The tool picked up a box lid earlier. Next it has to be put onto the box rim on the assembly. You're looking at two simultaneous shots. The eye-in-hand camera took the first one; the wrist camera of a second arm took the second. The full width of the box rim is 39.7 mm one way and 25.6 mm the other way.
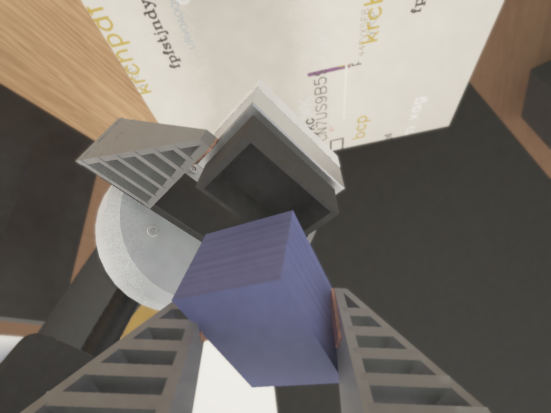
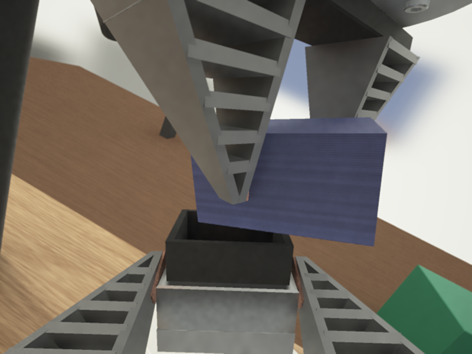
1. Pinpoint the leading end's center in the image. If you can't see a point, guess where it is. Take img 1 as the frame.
(277, 271)
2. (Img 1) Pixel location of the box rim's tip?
(268, 200)
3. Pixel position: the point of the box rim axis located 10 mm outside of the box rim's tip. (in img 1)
(266, 220)
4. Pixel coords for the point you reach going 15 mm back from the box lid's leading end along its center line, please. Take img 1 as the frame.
(269, 311)
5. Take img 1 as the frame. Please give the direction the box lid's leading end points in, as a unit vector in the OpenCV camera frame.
[0.15, -0.57, 0.81]
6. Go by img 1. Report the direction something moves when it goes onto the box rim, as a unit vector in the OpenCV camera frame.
[0.04, -0.60, 0.80]
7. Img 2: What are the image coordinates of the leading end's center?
(286, 208)
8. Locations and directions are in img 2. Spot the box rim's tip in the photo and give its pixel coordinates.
(230, 225)
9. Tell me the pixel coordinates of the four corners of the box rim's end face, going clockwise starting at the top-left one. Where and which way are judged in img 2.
(182, 209), (280, 213), (293, 246), (165, 241)
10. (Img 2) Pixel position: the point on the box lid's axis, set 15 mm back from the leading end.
(286, 160)
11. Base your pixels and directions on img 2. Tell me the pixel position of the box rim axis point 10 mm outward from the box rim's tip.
(231, 198)
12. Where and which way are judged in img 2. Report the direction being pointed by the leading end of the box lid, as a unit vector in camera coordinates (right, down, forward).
[0.06, 0.95, 0.30]
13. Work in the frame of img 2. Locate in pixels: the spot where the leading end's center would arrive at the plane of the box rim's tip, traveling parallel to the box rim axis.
(282, 244)
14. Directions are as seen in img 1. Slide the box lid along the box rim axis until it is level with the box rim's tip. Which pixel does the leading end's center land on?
(278, 245)
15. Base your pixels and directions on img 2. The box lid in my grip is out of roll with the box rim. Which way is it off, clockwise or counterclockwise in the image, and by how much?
Clockwise, by 21°.
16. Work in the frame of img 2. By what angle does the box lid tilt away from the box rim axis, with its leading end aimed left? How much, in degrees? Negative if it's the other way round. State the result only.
-5
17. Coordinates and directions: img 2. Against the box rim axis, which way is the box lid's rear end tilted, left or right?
left
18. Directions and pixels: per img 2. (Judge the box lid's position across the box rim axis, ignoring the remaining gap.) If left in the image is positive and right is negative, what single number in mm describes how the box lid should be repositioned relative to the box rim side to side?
+18 mm
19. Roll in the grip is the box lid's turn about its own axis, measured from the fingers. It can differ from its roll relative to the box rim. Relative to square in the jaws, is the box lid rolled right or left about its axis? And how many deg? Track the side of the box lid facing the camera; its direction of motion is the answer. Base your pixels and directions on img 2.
27° right
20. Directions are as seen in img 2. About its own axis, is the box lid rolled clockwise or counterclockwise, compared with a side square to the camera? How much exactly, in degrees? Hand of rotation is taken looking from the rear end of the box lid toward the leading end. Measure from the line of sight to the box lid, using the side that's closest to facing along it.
10° clockwise
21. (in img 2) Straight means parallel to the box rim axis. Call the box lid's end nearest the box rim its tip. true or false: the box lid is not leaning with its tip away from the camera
false
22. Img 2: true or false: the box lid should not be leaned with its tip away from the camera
true
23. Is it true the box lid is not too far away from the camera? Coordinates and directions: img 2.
Yes
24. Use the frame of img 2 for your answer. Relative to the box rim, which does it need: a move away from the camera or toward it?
away
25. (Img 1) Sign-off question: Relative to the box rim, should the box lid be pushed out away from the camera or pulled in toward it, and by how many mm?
In toward the camera, 20 mm
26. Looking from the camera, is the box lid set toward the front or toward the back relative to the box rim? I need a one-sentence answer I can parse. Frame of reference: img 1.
It is set toward the back.
